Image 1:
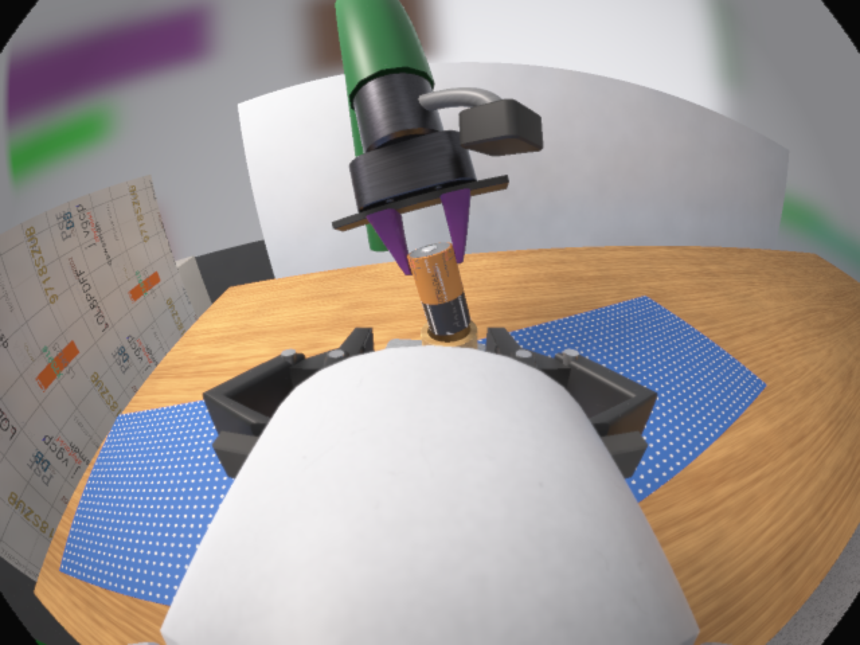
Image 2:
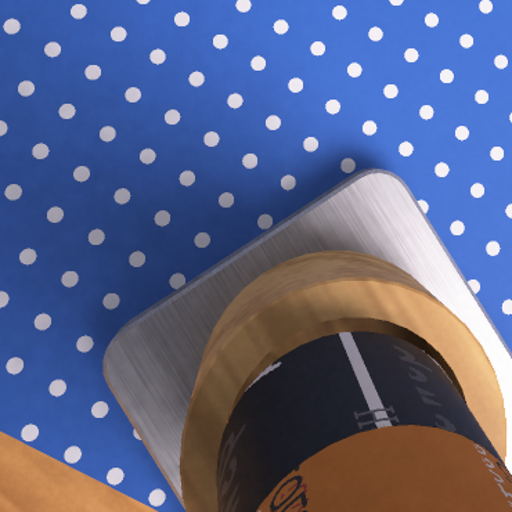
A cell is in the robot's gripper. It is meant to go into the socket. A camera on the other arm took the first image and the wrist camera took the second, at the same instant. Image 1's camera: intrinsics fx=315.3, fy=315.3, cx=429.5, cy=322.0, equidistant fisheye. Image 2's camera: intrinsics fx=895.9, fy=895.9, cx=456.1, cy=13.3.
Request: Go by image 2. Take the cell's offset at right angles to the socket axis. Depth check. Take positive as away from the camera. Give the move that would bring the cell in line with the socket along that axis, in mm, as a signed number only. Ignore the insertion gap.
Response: +0.9

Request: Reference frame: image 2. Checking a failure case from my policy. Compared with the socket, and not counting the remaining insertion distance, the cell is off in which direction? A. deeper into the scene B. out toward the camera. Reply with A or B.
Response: B

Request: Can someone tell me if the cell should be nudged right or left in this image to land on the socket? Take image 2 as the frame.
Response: It should be nudged right.

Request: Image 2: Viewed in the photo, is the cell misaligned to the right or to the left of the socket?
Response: Left

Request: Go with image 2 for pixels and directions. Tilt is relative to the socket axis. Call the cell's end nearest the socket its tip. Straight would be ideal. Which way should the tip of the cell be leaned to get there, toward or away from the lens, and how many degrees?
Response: Away from the lens, 10.9°

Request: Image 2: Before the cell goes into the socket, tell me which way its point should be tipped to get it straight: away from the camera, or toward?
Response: Away

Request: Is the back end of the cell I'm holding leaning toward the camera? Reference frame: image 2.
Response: No.
